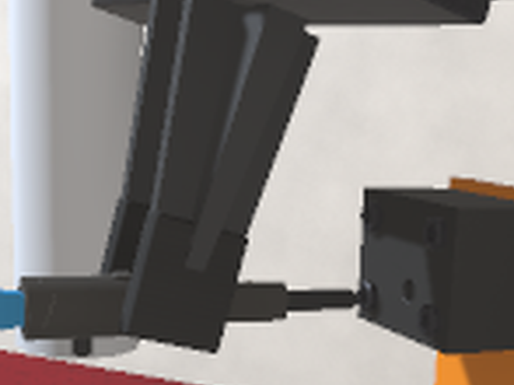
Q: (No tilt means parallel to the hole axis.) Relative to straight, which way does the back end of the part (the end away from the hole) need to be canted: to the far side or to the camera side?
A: Camera side
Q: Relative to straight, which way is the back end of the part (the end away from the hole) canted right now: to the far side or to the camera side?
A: Far side
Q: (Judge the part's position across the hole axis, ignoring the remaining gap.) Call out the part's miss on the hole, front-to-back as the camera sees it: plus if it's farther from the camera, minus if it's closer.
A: +2 mm
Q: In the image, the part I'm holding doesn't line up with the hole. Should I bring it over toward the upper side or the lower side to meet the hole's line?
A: upper
